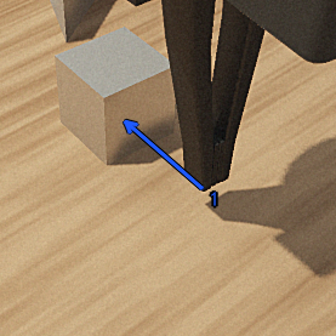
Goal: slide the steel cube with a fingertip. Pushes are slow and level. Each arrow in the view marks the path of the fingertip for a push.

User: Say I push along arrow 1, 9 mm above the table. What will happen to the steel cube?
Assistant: It slides along with almost no turn.
